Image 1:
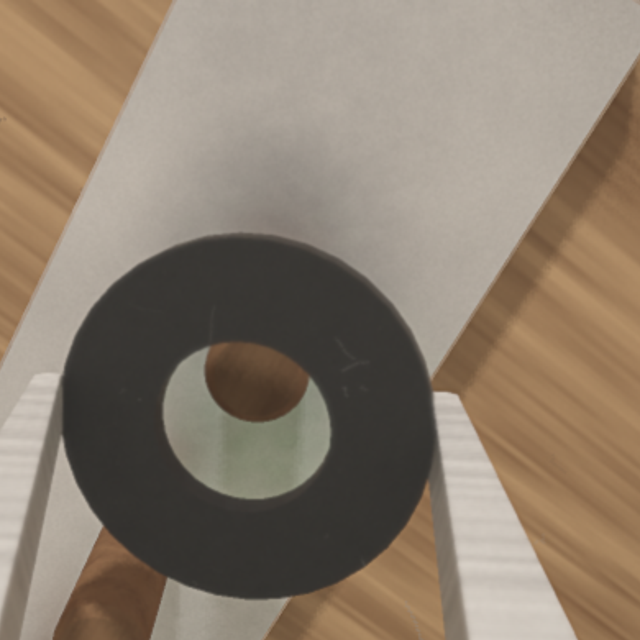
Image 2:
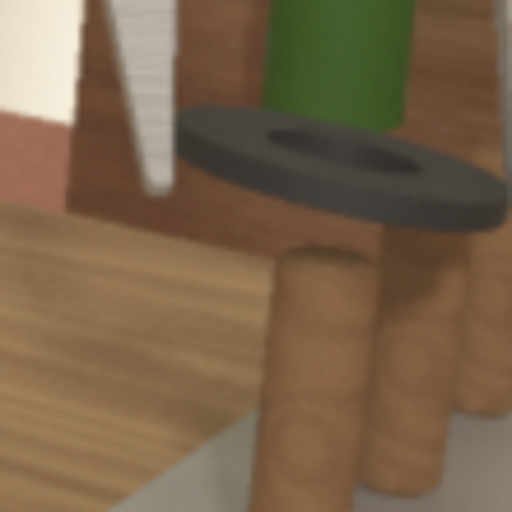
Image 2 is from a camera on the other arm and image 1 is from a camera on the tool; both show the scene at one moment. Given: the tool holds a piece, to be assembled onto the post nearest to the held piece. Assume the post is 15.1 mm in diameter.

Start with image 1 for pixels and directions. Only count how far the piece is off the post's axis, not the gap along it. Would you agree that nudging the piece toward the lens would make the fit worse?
No
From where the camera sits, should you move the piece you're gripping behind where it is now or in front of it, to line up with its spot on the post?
In front
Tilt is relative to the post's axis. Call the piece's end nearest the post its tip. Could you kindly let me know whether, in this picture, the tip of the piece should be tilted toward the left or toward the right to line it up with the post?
The tip should be tilted toward the left.
